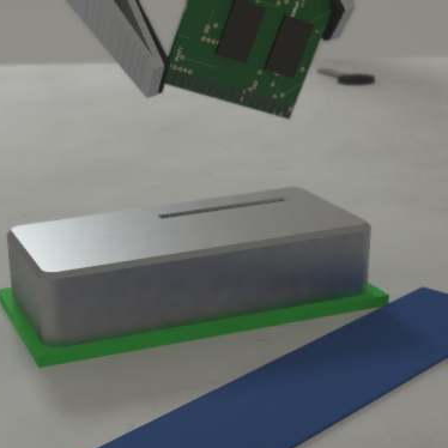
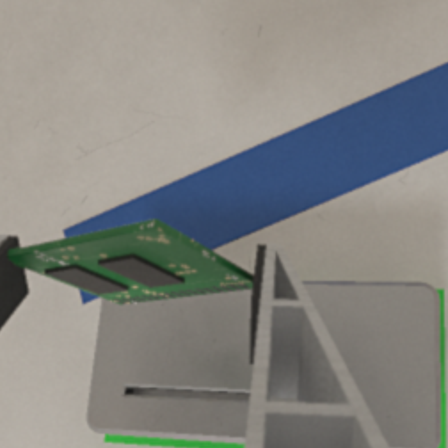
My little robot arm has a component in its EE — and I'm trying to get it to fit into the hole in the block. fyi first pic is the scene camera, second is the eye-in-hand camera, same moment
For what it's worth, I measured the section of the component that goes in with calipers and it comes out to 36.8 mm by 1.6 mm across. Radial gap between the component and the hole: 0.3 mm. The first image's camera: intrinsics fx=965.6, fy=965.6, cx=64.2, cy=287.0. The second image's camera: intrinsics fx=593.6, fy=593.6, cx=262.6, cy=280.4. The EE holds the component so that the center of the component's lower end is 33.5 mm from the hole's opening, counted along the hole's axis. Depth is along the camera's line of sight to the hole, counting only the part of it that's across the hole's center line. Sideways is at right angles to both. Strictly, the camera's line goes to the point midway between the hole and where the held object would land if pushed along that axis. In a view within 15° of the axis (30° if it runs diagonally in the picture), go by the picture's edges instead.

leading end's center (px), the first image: [225, 101]
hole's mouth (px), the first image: [224, 207]
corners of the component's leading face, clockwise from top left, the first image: [159, 81], [286, 118], [289, 119], [161, 83]
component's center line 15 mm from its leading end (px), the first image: [247, 41]
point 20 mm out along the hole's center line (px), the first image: [224, 136]
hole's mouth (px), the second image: [192, 393]
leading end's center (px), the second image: [186, 293]
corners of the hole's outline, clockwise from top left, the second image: [124, 386], [264, 393], [264, 401], [123, 394]
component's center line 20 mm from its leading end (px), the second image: [116, 261]
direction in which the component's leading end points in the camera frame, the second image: [0.52, 0.30, 0.80]
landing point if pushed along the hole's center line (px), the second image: [228, 323]
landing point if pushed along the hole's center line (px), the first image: [225, 230]
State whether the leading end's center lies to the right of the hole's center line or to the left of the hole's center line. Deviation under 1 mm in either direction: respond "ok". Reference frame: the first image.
ok
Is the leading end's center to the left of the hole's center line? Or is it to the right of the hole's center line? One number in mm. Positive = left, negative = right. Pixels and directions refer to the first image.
0
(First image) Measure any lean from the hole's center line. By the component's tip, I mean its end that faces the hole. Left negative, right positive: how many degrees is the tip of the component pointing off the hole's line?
-20°
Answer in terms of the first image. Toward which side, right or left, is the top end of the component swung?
right
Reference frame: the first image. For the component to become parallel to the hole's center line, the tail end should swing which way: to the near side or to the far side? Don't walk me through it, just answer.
near side
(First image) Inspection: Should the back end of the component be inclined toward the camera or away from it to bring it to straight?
The back end should be inclined 5° toward the camera.
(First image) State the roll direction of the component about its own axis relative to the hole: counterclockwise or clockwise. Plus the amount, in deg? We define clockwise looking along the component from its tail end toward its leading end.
1° counterclockwise
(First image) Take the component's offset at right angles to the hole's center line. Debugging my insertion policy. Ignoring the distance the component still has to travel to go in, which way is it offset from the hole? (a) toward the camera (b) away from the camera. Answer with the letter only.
a
